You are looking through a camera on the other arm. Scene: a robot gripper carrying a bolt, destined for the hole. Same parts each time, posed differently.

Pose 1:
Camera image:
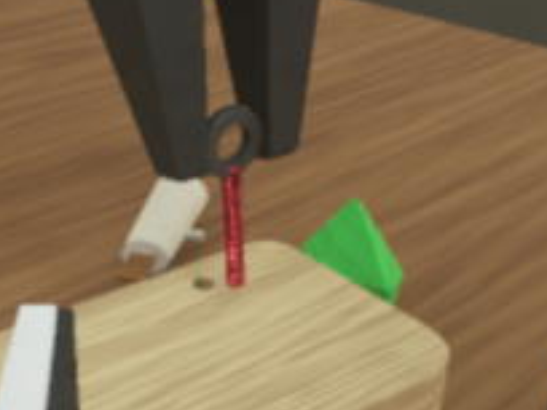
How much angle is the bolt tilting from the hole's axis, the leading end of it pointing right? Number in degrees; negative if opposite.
5
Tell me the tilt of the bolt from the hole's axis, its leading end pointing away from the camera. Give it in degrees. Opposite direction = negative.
3
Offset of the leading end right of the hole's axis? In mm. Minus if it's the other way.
6.5
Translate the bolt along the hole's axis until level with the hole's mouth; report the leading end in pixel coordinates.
[234, 297]

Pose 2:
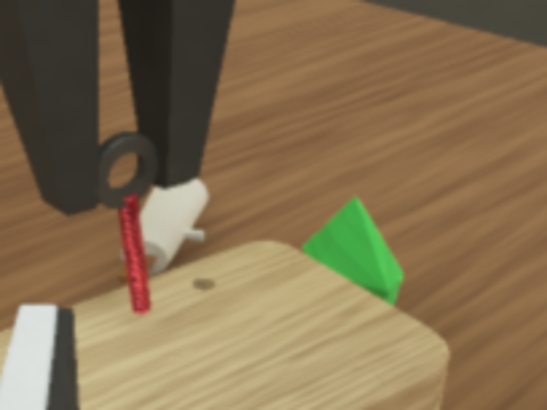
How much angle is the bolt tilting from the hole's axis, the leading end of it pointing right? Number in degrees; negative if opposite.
6
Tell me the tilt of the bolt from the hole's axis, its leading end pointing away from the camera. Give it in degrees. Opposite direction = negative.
8
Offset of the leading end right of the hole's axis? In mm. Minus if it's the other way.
-12.1
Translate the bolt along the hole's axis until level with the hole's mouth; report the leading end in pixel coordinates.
[141, 323]

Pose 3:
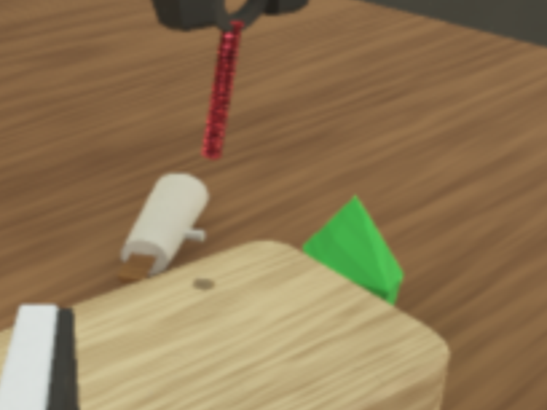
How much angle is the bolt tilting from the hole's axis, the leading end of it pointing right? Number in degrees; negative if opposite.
-6
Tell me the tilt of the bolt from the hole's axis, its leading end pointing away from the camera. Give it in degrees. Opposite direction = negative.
-1
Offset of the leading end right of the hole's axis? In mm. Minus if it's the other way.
0.6
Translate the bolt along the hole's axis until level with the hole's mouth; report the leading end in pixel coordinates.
[206, 285]

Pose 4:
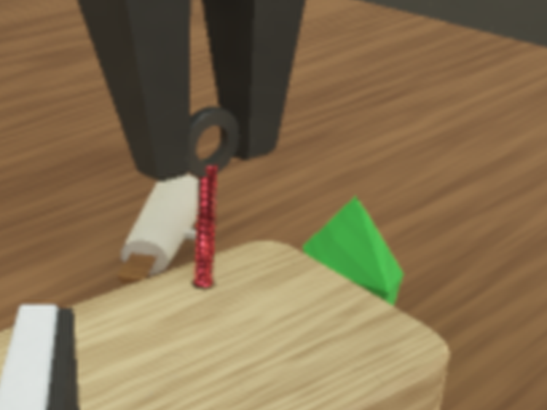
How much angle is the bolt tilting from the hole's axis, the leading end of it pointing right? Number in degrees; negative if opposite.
0
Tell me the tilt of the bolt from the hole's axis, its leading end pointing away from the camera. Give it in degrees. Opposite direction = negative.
0
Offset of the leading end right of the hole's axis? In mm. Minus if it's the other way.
0.0
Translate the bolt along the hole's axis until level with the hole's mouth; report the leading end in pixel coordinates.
[203, 283]

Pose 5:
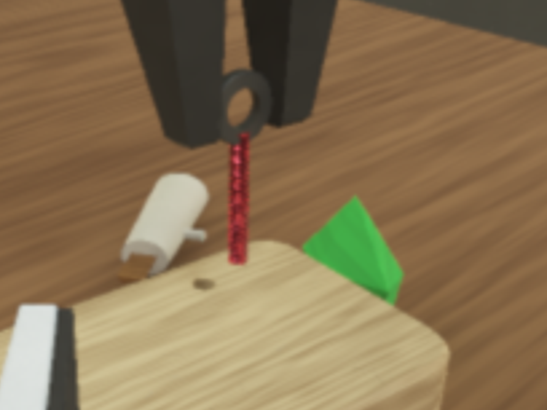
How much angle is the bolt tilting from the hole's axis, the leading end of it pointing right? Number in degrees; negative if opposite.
2
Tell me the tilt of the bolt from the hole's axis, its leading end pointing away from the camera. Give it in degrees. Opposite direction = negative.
-2
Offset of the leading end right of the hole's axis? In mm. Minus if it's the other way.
6.6
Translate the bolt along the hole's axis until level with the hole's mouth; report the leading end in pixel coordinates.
[235, 305]
